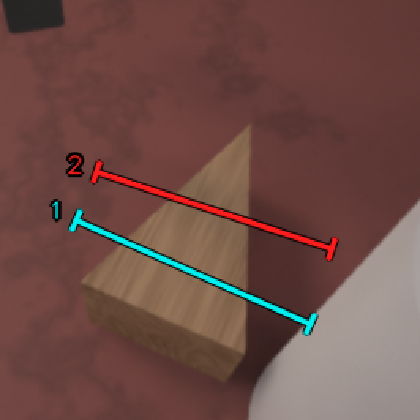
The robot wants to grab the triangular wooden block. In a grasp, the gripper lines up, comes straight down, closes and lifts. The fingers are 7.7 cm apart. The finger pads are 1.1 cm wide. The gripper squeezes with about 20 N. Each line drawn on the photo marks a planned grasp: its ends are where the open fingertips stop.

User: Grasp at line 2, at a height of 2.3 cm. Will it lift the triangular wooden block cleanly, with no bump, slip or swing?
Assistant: Yes
